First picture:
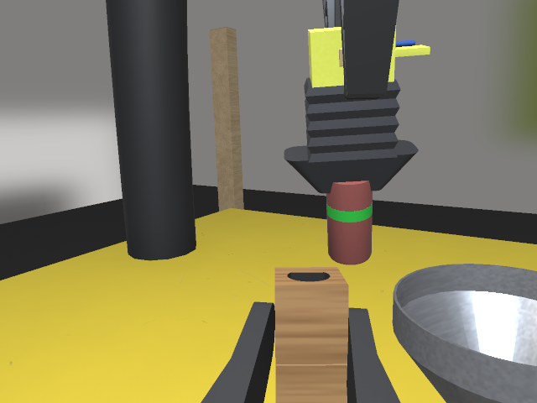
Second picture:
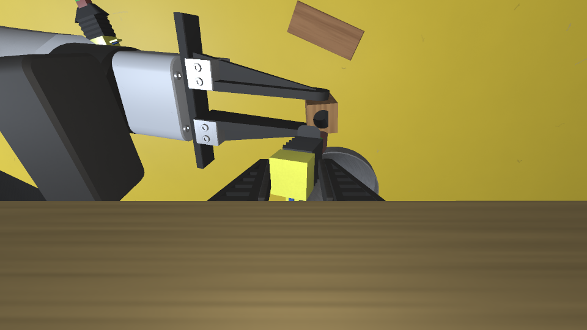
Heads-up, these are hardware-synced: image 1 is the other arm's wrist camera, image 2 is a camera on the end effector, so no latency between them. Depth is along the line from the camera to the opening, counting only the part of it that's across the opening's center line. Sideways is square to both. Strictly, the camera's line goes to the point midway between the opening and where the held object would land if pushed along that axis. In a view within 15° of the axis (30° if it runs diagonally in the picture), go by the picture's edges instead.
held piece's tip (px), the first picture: [349, 253]
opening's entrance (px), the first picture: [308, 275]
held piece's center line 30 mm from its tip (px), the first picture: [348, 140]
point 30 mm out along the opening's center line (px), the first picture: [308, 160]
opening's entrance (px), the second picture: [322, 119]
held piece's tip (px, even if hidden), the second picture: [322, 140]
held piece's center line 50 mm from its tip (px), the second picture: [291, 175]
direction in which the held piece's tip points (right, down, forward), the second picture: [0.35, -0.37, 0.86]
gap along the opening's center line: 6 mm
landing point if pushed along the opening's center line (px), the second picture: [321, 136]
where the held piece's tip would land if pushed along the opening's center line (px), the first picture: [349, 276]
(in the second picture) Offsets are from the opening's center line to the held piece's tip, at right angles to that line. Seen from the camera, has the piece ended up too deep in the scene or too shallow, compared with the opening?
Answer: Too deep
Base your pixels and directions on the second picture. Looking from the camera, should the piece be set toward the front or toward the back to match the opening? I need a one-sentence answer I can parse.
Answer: It should be set toward the front.
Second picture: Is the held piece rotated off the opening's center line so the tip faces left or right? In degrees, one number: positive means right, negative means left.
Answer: 18
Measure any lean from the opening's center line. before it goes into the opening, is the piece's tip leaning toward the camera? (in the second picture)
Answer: no
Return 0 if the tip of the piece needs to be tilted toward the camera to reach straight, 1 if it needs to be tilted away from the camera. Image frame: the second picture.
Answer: 0
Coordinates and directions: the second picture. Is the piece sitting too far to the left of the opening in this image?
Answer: Yes
